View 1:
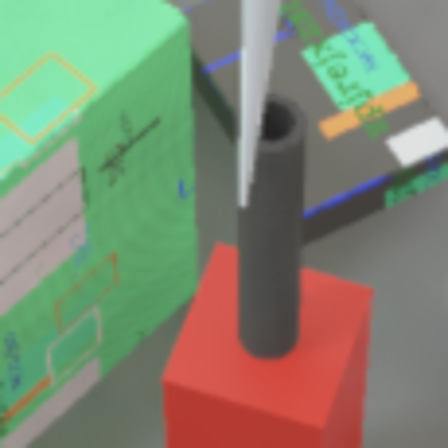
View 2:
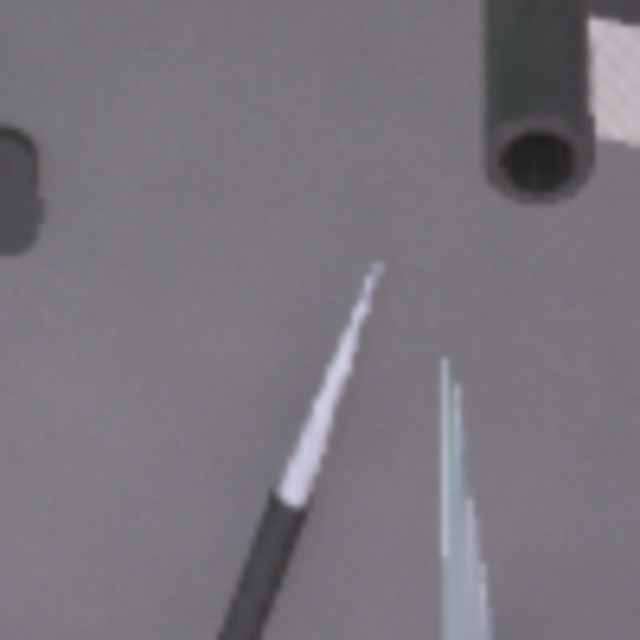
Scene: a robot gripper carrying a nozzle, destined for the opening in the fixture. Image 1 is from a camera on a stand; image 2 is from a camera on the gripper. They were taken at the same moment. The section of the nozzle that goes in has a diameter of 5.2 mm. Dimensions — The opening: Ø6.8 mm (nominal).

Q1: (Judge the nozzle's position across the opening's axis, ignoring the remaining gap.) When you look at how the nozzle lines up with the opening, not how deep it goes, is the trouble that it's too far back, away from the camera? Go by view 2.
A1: Yes
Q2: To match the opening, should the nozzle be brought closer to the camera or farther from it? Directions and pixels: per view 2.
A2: Closer
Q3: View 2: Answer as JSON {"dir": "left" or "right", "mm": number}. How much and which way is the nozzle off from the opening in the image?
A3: {"dir": "left", "mm": 8.2}
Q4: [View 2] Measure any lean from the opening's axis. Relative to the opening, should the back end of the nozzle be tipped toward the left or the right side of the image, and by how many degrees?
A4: Toward the left side, 4 degrees
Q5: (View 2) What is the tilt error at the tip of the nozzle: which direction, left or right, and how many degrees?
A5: Left, 4°
